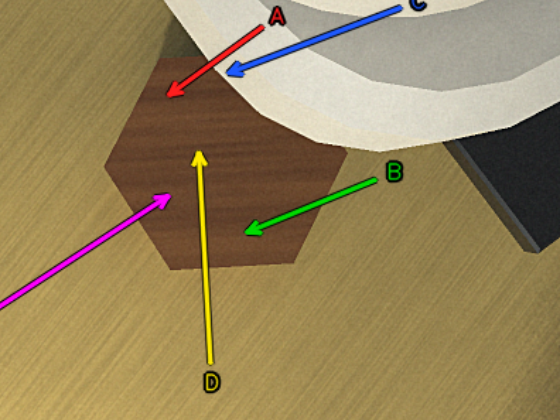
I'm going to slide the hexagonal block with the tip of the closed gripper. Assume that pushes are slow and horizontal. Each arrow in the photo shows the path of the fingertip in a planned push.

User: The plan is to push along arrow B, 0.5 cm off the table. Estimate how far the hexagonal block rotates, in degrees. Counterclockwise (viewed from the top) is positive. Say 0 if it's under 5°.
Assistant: -27
